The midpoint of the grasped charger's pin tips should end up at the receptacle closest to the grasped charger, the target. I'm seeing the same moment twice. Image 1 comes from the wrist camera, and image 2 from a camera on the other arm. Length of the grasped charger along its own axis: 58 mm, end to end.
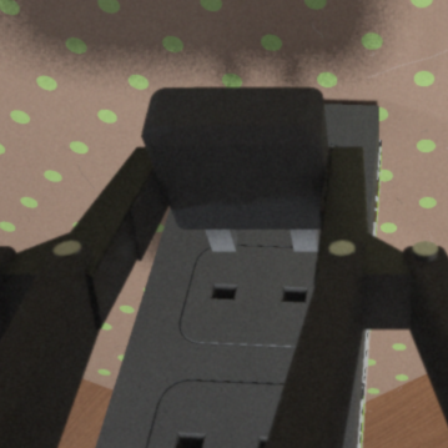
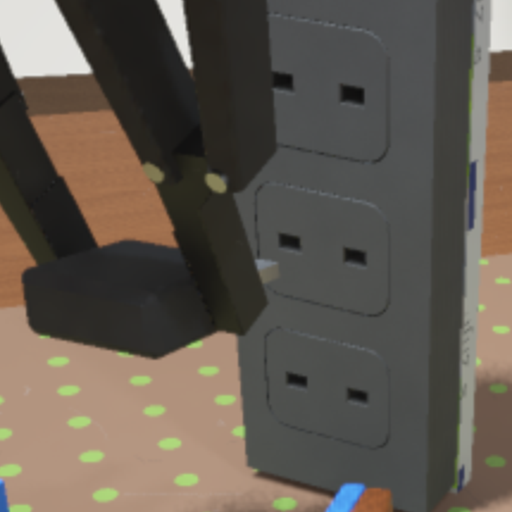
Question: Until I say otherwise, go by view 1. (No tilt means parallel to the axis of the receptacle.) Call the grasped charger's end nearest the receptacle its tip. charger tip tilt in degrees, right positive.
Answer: 2
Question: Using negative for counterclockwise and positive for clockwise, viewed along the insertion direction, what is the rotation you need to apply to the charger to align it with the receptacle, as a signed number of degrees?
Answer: +3°
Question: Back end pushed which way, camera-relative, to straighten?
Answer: Away from the camera.
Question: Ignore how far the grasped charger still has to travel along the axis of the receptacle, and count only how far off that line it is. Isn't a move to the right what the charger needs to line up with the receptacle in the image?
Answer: No
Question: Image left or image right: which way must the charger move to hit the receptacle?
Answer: Image left
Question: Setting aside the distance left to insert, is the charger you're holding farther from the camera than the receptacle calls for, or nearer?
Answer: Nearer
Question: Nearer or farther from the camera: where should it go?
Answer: farther
